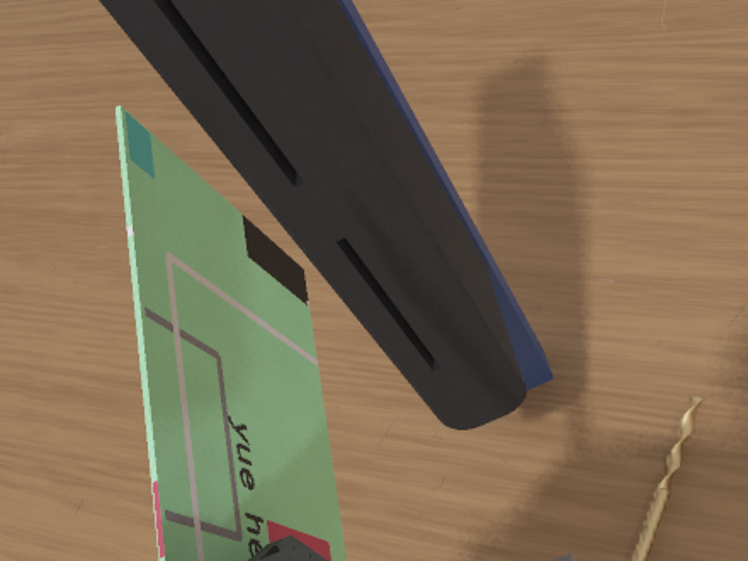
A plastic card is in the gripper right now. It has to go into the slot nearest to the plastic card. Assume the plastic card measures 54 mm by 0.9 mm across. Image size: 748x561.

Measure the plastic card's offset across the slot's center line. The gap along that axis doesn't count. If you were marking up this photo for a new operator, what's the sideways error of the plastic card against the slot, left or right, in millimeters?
Left, 2.7 mm

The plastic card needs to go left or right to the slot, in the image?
Right

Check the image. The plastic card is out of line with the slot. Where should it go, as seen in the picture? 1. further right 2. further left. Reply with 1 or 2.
1

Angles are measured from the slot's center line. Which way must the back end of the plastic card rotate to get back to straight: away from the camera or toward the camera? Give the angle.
Toward the camera, 16°
